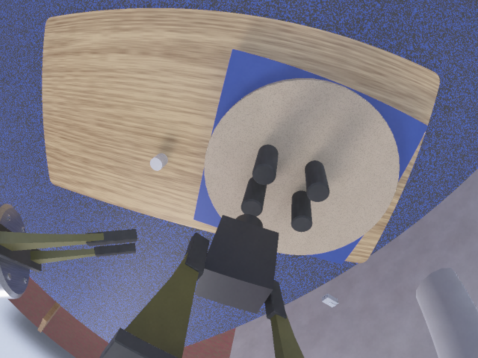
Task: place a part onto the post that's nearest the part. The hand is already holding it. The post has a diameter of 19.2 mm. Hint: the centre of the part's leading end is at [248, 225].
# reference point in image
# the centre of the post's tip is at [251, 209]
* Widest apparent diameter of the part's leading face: 30 px
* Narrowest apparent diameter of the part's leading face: 22 px
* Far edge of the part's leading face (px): [245, 236]
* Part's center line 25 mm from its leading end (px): [243, 247]
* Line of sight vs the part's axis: 41°
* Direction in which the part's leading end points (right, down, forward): [0.19, -0.49, 0.85]
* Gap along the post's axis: 21.8 mm
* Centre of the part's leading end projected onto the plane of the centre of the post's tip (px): [252, 209]
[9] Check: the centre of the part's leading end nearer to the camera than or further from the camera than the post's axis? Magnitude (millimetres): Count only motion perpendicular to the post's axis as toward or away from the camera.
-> 0.4 mm further
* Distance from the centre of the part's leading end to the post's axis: 0.8 mm
